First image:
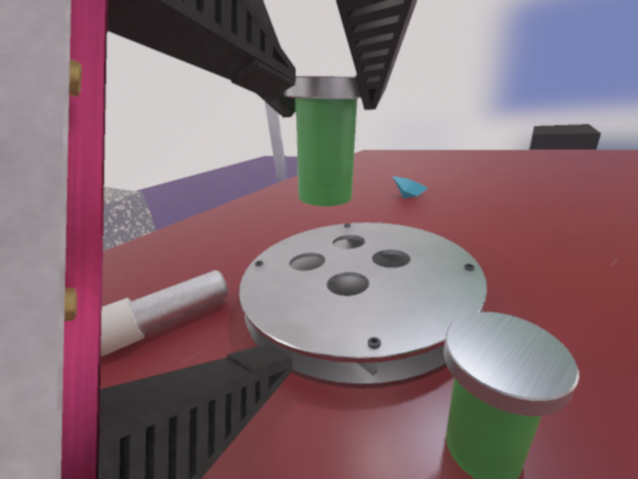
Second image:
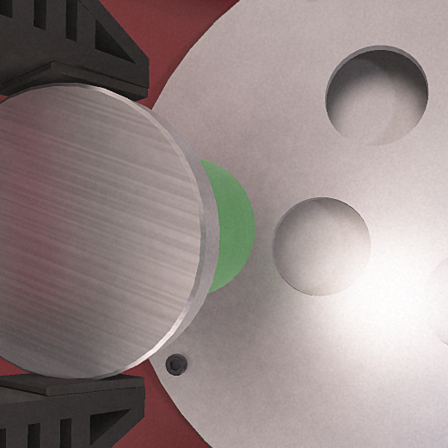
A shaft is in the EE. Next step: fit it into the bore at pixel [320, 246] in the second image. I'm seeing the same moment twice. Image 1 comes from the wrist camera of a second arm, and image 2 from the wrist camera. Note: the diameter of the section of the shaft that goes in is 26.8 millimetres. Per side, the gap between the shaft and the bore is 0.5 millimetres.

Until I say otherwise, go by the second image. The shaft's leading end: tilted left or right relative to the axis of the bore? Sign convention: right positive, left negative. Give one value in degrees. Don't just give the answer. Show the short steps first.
Leading end at (187, 227)
50 mm back along its center line: (69, 235)
If it were straight, that would be at (67, 188)
The difference has a component of 0.2 px right
At about 7.43 px/mm, that's 0.2 / 7.43 = 0.0 mm
Its back end leans asin(0.0 / 50) = 0° that way
Answer: 0

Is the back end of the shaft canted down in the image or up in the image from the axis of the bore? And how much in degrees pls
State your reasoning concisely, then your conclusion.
Leading end at (187, 227)
50 mm back along its center line: (69, 235)
If it were straight, that would be at (67, 188)
The difference has a component of 47.1 px down in the image
At about 8.16 px/mm, that's 47.1 / 8.16 = 5.8 mm
Its back end leans asin(5.8 / 50) = 7° that way, so its leading end points up in the image
Answer: 7 degrees down
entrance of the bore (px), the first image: (347, 283)
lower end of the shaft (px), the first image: (325, 196)
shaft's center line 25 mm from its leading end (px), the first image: (325, 144)
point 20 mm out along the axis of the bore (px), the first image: (346, 256)
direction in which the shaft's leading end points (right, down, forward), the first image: [-0.01, 0.88, 0.48]
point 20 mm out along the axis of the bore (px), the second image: (312, 241)
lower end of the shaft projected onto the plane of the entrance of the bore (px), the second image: (253, 249)
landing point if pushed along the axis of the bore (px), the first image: (334, 300)

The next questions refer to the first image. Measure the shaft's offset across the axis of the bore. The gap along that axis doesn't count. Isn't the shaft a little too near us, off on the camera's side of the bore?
Yes

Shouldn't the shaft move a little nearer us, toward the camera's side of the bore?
No

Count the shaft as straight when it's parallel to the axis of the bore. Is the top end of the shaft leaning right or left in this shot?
Right.

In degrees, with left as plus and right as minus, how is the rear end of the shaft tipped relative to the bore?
-6°
